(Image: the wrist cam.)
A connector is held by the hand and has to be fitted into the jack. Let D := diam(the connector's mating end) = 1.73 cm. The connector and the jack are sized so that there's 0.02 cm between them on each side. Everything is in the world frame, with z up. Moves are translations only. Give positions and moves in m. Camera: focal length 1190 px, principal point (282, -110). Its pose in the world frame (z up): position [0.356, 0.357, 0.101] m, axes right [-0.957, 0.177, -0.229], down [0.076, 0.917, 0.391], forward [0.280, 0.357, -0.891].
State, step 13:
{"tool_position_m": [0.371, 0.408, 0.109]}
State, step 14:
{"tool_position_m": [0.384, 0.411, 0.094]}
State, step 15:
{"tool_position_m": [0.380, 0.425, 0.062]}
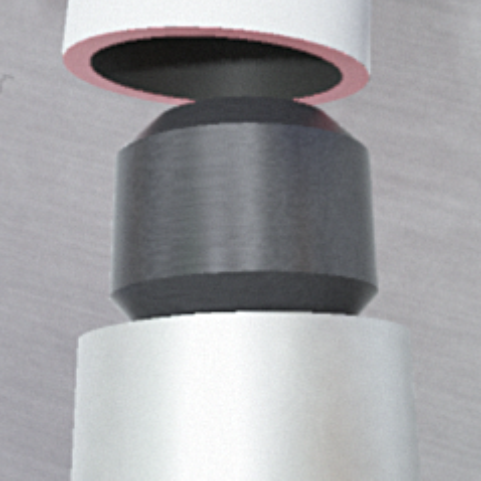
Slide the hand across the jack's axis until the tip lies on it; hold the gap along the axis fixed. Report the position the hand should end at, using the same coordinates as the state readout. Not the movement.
[0.382, 0.424, 0.063]
